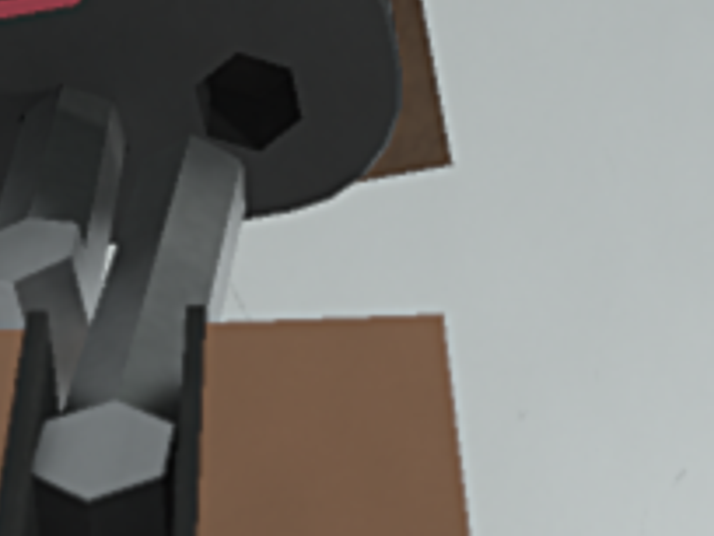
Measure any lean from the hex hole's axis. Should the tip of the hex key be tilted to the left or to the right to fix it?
The tip should be tilted to the left.

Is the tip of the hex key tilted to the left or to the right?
The tip is tilted to the right.

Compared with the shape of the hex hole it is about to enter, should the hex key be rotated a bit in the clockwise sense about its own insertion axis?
No

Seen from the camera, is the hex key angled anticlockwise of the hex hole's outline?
No

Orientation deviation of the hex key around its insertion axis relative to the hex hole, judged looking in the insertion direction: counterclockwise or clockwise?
clockwise

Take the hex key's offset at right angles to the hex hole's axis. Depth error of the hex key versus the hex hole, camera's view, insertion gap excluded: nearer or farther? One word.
farther

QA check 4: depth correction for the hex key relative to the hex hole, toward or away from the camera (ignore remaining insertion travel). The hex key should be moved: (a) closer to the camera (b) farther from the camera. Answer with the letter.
a

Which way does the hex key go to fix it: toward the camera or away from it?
Toward the camera, 1 mm.

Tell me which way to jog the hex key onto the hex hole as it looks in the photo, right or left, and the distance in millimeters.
Right, 4 millimeters

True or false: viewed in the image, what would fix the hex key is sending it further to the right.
True

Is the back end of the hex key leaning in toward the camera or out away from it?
away
